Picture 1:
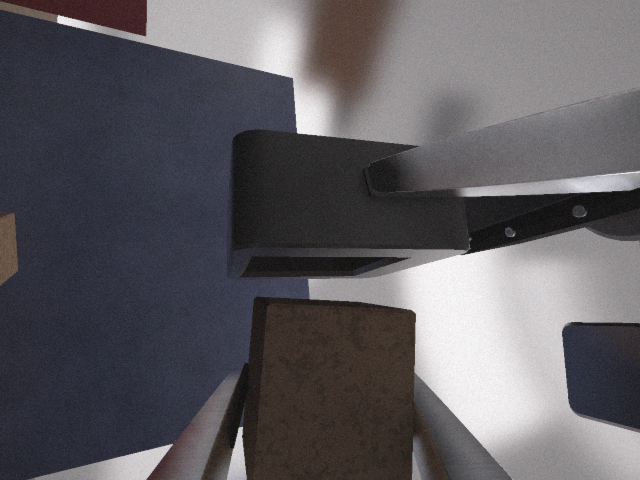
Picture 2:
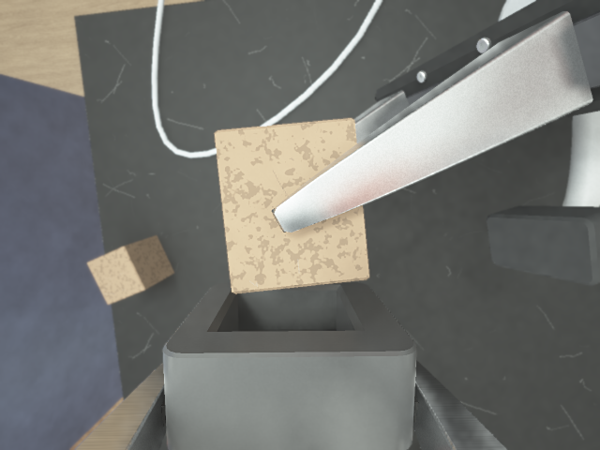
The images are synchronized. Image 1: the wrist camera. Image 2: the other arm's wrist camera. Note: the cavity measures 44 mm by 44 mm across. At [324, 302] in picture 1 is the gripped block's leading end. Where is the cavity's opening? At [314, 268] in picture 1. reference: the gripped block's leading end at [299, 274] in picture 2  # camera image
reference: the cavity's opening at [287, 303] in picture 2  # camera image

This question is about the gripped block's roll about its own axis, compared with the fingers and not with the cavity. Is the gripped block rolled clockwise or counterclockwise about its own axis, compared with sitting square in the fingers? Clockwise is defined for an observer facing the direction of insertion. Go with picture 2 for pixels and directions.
Clockwise
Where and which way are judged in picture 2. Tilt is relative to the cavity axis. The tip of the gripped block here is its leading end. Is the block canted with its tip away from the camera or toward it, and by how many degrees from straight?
Tip toward the camera, 4°
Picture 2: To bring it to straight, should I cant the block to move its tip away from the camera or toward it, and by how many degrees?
Tip away from the camera, 4°
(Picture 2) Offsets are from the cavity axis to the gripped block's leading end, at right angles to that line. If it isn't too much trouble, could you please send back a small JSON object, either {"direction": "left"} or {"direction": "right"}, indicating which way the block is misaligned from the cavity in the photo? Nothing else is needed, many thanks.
{"direction": "right"}
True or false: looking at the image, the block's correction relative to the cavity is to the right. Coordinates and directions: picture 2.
False
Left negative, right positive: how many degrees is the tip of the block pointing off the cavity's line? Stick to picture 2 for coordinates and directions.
6°
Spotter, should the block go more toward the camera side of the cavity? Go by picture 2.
No
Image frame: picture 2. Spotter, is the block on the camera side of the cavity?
Yes
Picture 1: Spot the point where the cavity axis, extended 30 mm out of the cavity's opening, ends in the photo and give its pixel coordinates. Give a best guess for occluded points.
[317, 360]
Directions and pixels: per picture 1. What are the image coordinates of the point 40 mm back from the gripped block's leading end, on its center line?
[316, 432]
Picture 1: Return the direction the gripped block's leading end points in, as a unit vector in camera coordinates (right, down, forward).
[0.06, -0.99, 0.13]
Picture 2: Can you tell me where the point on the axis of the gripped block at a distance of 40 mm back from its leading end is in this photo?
[288, 165]
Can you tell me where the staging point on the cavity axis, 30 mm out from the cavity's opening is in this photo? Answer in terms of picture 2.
[287, 224]
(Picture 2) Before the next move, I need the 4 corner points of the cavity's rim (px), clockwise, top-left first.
[237, 286], [336, 285], [357, 327], [214, 328]
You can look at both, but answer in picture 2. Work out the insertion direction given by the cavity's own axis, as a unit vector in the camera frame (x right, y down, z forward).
[0.00, 0.99, 0.11]
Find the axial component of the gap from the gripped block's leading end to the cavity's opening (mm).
11.6 mm
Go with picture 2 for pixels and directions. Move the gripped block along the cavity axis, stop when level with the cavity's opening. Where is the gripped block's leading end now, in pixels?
[299, 305]
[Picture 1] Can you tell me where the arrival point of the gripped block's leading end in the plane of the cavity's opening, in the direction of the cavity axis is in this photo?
[322, 266]
